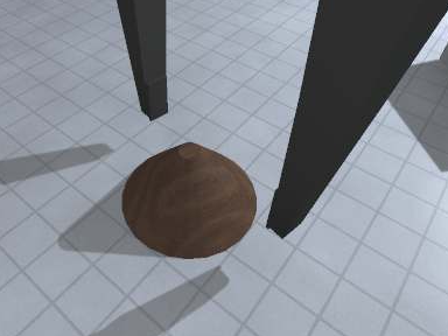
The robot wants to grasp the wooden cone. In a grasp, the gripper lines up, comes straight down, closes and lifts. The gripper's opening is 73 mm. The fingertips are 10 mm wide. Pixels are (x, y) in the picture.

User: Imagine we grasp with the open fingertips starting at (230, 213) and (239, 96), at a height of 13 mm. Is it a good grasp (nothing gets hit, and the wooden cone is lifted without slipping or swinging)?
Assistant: No
